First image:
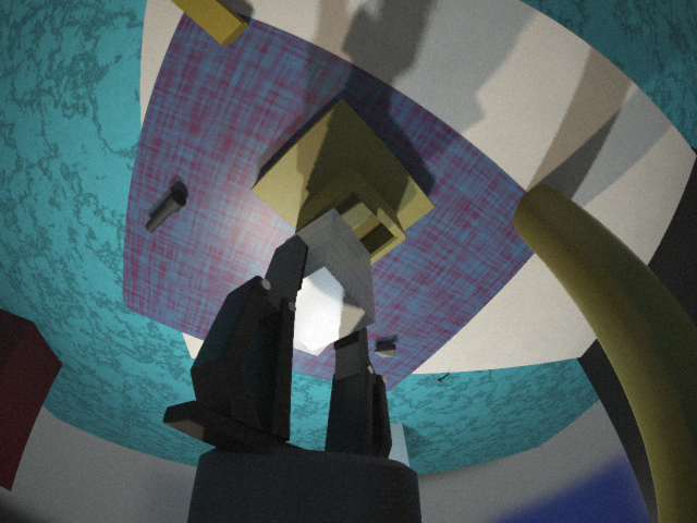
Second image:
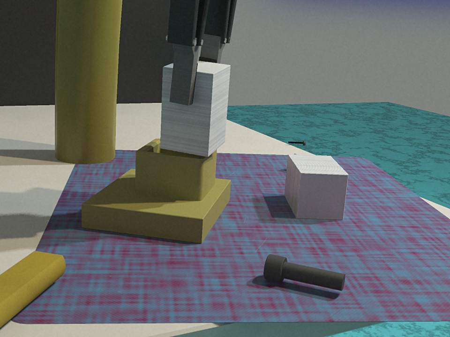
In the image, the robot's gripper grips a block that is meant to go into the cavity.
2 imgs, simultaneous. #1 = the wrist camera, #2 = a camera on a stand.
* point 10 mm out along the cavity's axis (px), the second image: (178,137)
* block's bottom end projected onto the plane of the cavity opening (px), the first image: (327,242)
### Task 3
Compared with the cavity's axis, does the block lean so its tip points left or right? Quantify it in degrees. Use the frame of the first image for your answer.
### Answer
5° right
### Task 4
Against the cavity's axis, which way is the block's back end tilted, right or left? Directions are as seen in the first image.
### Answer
left
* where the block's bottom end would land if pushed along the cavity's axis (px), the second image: (192,151)
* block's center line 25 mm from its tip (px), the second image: (194,118)
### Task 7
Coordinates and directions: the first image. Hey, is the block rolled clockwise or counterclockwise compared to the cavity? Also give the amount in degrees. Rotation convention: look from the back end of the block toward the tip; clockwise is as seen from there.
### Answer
7° clockwise
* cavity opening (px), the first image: (351,236)
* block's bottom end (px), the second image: (193,145)
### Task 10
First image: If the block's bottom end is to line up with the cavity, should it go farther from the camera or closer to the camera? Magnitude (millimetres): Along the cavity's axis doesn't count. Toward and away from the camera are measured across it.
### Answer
3.9 mm closer
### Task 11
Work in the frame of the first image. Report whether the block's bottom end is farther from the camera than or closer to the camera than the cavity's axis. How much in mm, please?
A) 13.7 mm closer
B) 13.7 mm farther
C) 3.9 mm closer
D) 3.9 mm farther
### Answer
D
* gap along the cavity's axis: 5.6 mm
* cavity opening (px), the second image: (178,147)
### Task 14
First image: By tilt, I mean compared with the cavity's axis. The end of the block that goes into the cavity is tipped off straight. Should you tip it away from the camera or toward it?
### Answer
toward
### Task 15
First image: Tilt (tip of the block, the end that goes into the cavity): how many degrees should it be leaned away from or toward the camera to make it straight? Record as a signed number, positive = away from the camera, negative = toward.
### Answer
-3°
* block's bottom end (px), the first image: (327,246)
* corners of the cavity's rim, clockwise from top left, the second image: (144,150), (160,140), (209,145), (196,156)
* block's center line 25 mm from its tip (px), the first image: (324,265)
